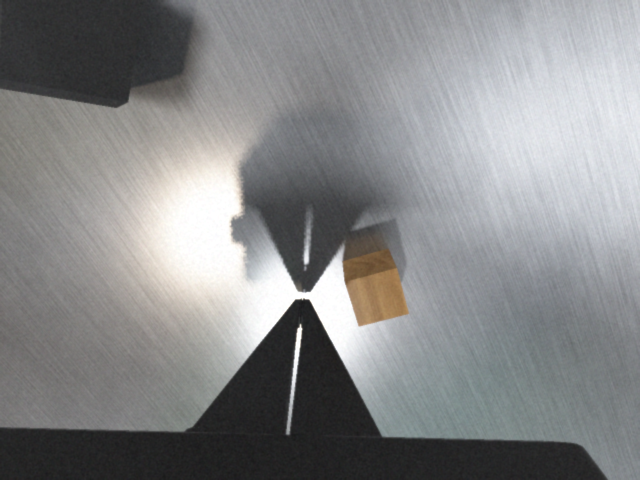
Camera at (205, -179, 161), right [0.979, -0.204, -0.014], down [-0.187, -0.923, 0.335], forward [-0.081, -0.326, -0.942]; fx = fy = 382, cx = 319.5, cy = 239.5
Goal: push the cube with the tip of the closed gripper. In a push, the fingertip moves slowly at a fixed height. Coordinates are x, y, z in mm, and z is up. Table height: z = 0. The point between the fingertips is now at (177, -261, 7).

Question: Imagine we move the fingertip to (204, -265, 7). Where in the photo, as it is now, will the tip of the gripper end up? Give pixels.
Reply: (361, 302)

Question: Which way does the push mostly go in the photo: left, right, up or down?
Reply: right

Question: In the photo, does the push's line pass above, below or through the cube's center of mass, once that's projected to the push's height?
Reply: Below it

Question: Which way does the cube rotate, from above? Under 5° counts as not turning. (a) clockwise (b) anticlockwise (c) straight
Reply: b
